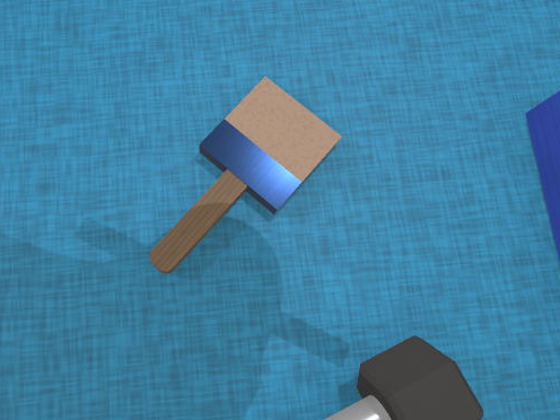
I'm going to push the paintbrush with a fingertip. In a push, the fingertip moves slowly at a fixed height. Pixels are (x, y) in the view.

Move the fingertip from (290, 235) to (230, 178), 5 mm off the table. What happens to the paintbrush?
It slides, and turns clockwise by about 15° (seen from above).
